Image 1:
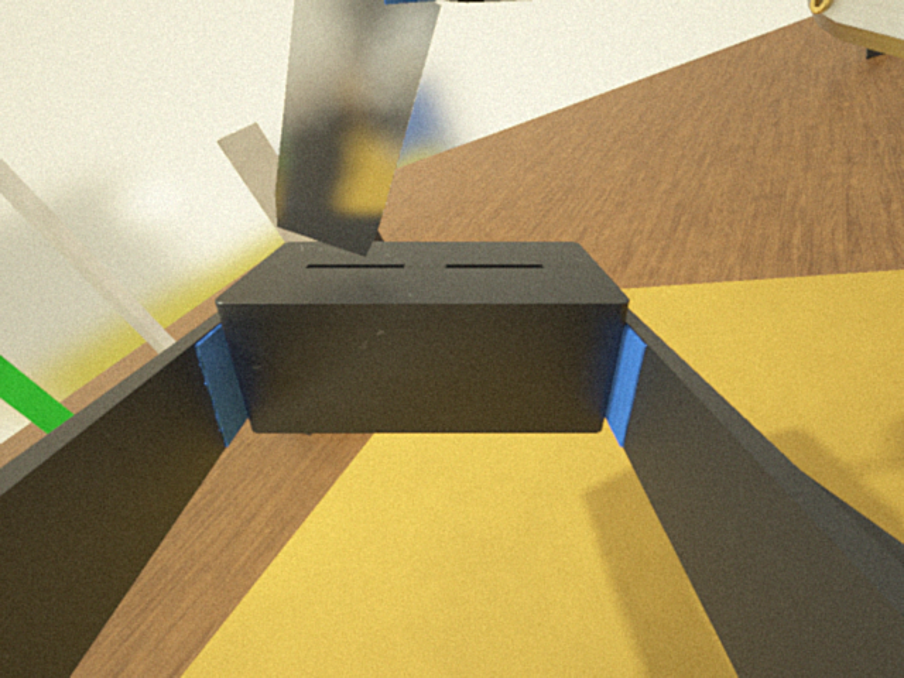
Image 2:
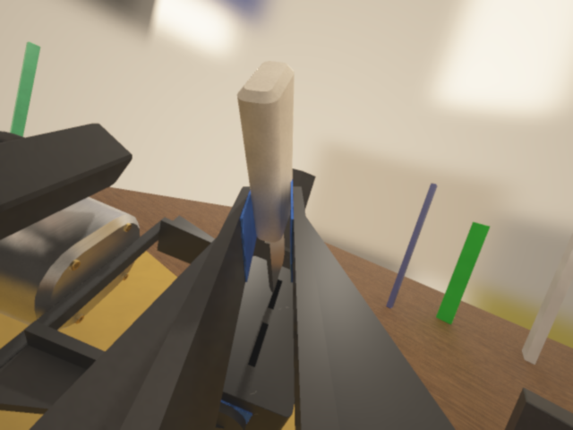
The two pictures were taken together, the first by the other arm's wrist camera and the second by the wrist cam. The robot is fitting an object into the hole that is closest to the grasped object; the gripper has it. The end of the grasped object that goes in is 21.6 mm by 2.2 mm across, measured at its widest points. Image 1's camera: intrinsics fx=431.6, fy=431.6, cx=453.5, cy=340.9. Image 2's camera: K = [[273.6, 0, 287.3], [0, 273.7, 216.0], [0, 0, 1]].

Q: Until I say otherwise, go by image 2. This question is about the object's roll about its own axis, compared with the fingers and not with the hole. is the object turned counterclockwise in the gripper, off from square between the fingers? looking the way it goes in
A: no
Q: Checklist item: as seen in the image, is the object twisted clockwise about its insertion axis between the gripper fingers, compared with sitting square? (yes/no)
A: Yes
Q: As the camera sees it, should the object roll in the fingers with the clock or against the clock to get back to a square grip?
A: against the clock
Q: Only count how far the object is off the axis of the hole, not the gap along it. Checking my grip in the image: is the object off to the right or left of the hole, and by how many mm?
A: Left, 2.6 mm
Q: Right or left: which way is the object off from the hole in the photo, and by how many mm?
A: Left, 2.6 mm
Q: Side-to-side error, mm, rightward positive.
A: -2.6 mm
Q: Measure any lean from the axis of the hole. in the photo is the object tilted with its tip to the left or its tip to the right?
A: right
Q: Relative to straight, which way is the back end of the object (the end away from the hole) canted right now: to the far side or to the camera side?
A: Camera side
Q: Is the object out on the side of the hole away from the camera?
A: Yes
